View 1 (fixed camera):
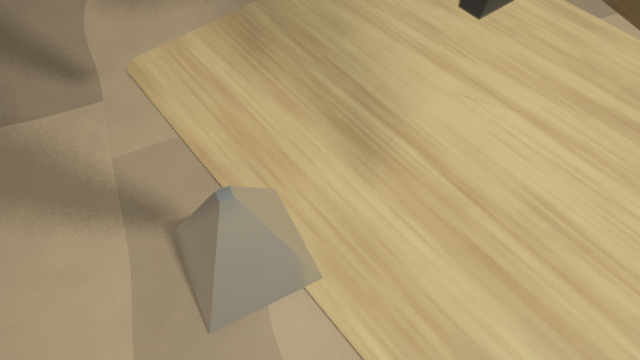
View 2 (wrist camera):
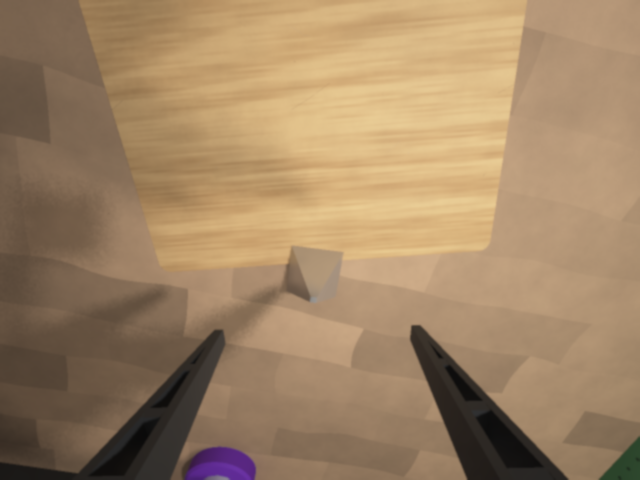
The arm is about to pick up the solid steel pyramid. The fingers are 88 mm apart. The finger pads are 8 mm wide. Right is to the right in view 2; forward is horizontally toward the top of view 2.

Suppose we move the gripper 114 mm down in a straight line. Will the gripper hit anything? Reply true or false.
false
